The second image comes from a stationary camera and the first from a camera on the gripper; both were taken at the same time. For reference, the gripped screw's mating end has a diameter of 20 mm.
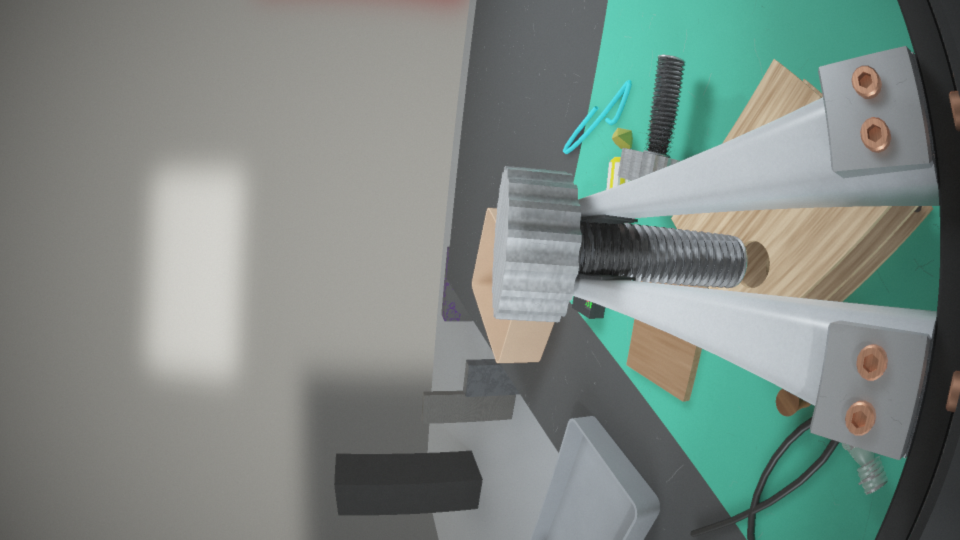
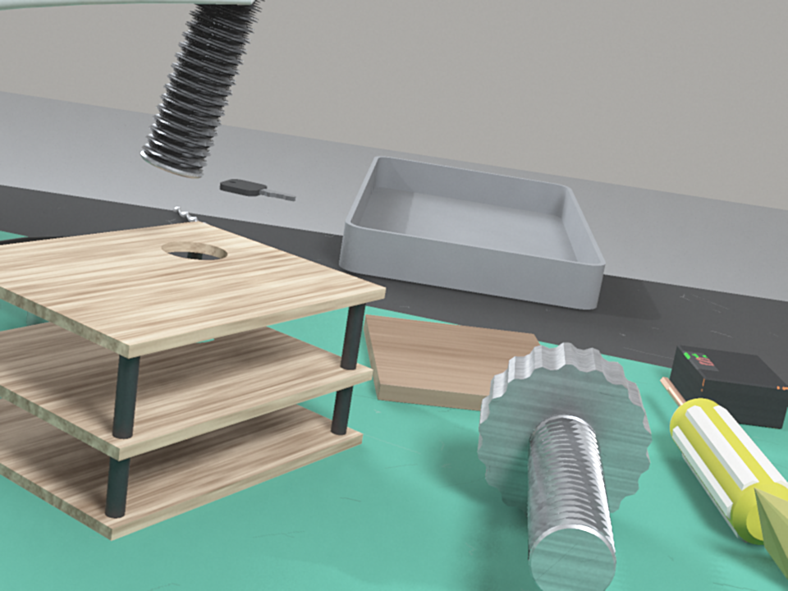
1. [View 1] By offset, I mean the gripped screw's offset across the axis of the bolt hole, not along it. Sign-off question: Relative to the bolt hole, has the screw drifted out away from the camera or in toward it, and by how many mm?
In toward the camera, 9.6 mm

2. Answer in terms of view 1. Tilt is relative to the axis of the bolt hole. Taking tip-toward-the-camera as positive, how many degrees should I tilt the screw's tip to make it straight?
-13 degrees
